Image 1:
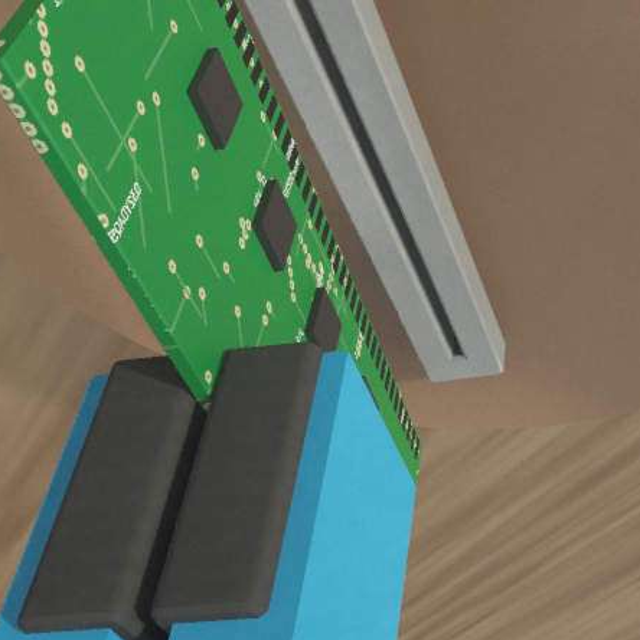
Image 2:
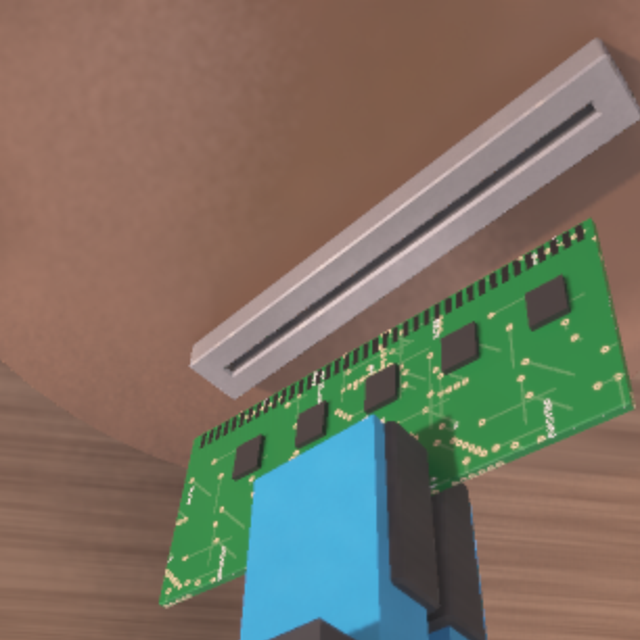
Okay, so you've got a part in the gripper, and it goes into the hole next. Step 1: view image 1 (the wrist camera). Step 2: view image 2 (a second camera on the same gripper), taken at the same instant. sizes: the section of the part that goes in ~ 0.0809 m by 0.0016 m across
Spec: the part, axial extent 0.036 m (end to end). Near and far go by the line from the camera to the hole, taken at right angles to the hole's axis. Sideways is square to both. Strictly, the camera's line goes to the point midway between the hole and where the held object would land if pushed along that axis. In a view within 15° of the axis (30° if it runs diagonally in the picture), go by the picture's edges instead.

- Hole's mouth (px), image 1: (366, 153)
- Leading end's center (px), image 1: (320, 218)
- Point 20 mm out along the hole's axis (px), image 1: (343, 262)
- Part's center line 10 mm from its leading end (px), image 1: (303, 277)
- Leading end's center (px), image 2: (366, 346)
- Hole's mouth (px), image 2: (387, 257)
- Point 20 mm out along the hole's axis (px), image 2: (391, 331)
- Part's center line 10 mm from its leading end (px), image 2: (364, 389)
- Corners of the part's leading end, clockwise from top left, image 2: (201, 434), (578, 223), (583, 231), (207, 438)
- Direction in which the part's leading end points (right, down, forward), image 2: [0.03, -0.79, 0.61]
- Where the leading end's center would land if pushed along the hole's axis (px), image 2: (365, 278)
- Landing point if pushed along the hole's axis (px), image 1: (344, 117)
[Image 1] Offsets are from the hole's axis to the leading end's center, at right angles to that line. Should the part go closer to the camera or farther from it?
Farther
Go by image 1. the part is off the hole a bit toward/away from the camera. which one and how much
toward, 4.6 mm
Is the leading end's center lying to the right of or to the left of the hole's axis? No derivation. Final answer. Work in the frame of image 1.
Left
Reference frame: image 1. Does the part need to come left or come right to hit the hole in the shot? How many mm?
Right, 3.5 mm
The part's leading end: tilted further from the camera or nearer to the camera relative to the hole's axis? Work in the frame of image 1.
Further
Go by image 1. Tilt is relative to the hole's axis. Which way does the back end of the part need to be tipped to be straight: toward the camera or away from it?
The back end needs to be tipped away from the camera.
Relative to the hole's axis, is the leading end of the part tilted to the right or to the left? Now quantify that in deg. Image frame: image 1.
2 degrees right
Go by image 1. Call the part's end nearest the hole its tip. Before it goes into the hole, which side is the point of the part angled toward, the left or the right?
It's angled toward the right.
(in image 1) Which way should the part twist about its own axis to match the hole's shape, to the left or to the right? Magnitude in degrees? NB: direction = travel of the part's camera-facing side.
3 degrees left
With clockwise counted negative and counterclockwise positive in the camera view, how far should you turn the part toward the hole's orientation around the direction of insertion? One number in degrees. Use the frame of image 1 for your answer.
+3°
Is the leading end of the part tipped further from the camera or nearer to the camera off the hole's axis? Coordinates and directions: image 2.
Nearer
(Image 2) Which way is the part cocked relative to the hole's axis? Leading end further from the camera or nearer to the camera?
Nearer
